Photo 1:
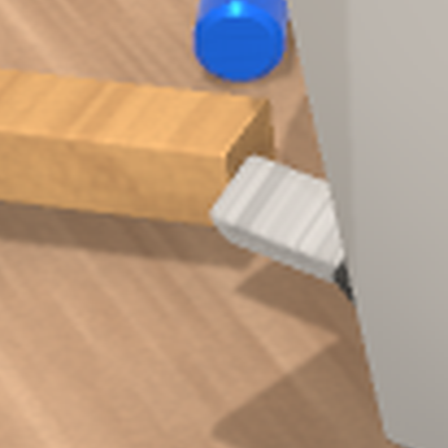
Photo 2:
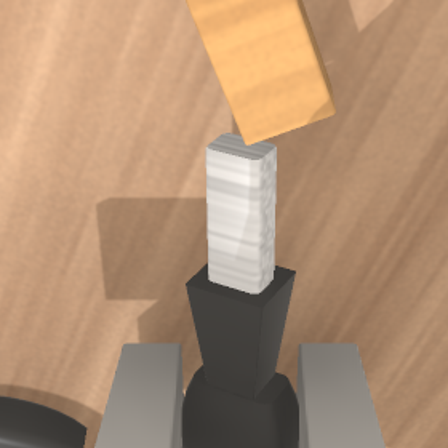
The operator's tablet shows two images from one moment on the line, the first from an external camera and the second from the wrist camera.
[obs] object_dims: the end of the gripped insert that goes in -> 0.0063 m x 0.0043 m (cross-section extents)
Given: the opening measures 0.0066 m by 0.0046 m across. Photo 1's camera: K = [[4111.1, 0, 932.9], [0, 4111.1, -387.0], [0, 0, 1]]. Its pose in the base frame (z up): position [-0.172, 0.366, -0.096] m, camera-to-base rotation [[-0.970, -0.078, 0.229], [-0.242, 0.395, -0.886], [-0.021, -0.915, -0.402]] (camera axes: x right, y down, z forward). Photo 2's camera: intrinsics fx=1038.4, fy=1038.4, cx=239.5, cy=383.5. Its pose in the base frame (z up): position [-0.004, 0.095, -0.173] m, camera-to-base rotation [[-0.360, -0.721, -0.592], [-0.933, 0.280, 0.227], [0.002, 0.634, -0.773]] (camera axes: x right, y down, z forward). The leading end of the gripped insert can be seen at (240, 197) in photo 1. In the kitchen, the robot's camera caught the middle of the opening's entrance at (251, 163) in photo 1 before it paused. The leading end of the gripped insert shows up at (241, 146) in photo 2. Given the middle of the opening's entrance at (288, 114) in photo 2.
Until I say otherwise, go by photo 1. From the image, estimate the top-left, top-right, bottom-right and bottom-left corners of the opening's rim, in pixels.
(265, 117), (270, 167), (238, 209), (233, 159)
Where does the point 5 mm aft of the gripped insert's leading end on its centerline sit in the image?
(287, 215)
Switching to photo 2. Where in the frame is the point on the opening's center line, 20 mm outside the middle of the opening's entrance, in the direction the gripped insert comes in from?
(350, 275)
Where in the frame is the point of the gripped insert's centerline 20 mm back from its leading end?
(241, 313)
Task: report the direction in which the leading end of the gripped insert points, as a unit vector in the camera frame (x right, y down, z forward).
[0.00, -0.78, -0.63]
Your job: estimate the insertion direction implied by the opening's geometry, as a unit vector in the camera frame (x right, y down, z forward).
[-0.36, -0.72, -0.59]
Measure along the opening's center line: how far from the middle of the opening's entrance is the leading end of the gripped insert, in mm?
1 mm
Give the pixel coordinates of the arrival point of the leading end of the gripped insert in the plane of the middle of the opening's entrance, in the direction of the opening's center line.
(236, 134)
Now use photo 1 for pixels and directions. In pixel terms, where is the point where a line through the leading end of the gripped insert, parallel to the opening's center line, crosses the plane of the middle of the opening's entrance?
(224, 195)
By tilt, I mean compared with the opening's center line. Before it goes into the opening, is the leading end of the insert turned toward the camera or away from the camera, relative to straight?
away
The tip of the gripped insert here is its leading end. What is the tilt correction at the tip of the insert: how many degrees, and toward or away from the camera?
18° toward the camera
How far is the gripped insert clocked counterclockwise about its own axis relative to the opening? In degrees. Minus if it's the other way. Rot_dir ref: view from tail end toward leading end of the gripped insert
29
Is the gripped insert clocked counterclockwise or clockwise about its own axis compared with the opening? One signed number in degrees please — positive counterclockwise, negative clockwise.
29
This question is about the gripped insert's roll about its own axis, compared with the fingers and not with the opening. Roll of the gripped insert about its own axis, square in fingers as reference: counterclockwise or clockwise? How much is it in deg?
29° counterclockwise
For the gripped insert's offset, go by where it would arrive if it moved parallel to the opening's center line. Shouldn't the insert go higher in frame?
Yes
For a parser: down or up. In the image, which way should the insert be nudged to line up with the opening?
up
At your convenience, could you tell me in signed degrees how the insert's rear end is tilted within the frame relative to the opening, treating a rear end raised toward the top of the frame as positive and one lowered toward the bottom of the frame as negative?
-11°
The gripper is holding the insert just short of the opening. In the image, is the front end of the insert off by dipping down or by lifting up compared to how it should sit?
up
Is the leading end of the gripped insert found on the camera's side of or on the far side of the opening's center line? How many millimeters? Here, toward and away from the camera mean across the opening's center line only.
5 mm to the camera's side
